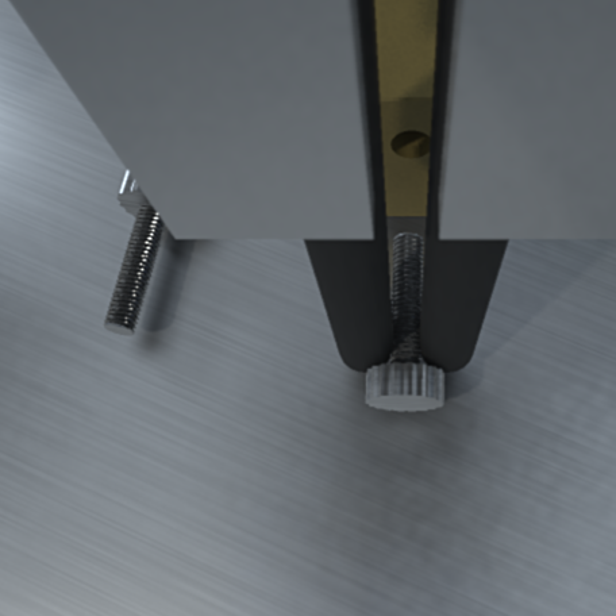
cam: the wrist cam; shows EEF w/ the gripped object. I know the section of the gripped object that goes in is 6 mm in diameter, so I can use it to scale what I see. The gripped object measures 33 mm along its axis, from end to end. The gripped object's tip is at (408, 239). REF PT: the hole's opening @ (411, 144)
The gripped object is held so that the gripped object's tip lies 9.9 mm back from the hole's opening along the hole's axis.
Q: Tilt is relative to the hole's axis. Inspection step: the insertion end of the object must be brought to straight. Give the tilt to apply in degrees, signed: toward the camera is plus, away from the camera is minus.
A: -2.8°
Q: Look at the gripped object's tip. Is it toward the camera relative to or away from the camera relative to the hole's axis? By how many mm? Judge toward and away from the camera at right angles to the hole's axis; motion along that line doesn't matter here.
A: away, 14.7 mm
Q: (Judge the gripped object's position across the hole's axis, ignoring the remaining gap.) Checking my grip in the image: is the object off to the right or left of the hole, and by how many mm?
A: Left, 0.6 mm
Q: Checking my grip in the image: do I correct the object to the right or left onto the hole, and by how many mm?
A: Right, 0.6 mm
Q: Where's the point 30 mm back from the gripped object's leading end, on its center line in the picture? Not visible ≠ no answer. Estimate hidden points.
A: (405, 390)
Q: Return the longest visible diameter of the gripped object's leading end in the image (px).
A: 30 px
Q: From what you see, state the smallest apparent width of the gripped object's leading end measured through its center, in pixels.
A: 14 px
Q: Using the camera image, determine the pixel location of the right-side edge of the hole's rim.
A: (432, 144)
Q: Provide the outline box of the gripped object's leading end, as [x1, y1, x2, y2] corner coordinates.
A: [393, 232, 423, 246]
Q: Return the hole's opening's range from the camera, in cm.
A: 11.8 cm
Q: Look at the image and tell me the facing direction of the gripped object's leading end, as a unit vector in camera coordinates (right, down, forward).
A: [0.02, -0.98, 0.20]
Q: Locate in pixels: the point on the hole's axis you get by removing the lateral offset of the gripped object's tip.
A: (411, 194)
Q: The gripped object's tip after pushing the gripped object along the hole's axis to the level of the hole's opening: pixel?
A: (408, 194)
